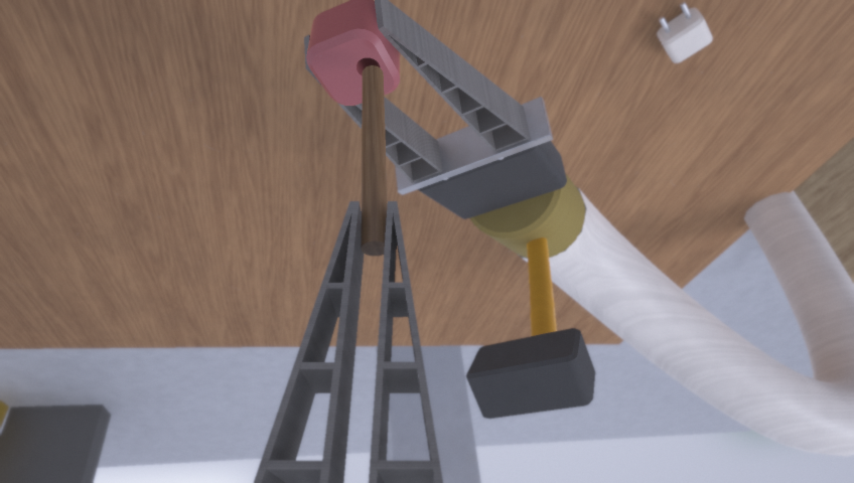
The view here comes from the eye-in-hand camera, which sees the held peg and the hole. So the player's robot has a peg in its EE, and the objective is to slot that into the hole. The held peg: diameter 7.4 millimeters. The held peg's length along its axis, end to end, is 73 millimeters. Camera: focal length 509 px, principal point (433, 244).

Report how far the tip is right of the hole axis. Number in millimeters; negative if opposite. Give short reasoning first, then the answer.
Tip at (372, 74), hole at (368, 68)
Gap along the axis ≈ 10.1 mm
Pushed straight in, it lands at (373, 56)
Its miss has a component of 4.8 px right
Scale that way ≈ 2.79 px/mm
Offset = 4.8 / 2.79 = 1.7 mm
=> 1.7
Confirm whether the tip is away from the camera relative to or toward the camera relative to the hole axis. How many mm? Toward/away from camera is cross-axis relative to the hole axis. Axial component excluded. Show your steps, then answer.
Tip at (372, 74), hole at (368, 68)
Gap along the axis ≈ 10.1 mm
Pushed straight in, it lands at (373, 56)
Its miss has a component of 12.1 px toward the camera
Scale that way ≈ 2.35 px/mm
Offset = 12.1 / 2.35 = 5.1 mm
=> 5.1 mm toward
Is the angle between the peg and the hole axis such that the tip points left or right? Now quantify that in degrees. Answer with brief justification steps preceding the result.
Tip at (372, 74)
50 mm back along its center line: (374, 184)
If it were straight, that would be at (366, 184)
The difference has a component of 7.9 px right
At about 3.45 px/mm, that's 7.9 / 3.45 = 2.3 mm
Its back end leans asin(2.3 / 50) = 3° that way, so its tip points left
=> 3° left
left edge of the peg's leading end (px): (362, 73)
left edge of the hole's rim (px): (356, 66)
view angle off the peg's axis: 37°
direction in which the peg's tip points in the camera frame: [-0.07, -0.83, 0.56]
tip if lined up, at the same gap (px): (367, 86)
